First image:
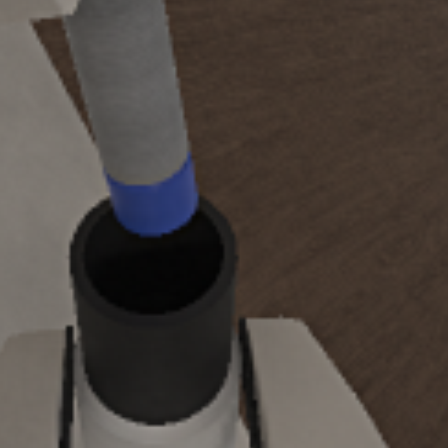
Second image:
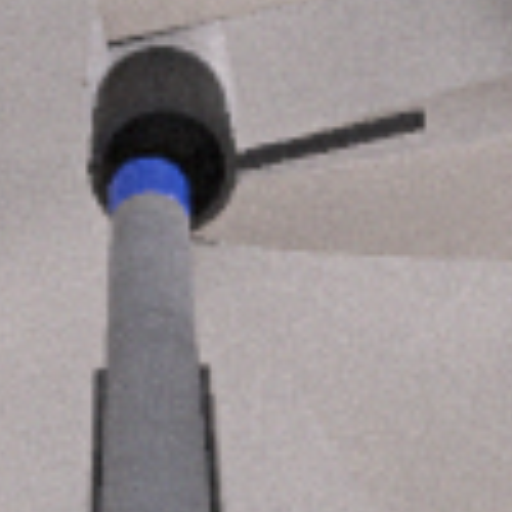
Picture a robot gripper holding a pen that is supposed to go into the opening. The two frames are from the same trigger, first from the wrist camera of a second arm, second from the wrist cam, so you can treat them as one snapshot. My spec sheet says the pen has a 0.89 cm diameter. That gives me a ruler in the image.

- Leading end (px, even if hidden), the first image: (157, 206)
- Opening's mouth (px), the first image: (153, 251)
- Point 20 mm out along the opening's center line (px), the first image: (149, 128)
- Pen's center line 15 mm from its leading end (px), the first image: (134, 107)
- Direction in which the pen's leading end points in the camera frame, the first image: [0.11, 0.74, 0.66]
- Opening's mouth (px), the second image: (163, 169)
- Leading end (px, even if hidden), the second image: (148, 187)
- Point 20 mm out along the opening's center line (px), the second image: (167, 240)
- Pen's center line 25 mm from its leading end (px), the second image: (151, 314)
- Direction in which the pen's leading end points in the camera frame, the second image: [-0.05, -0.38, 0.92]
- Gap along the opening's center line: 6 mm
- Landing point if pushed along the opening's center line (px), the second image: (148, 169)
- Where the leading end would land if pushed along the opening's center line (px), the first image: (158, 237)
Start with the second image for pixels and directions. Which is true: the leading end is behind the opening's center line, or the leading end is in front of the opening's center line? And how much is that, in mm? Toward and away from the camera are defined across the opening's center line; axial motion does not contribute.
0 mm
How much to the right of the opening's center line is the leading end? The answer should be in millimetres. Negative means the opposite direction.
-2
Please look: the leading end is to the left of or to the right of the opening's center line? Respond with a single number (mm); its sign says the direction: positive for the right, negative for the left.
-2
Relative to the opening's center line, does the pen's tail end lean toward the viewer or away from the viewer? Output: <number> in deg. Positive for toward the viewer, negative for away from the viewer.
-7.3
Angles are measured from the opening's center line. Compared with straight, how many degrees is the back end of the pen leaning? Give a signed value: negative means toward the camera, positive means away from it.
+7.3°
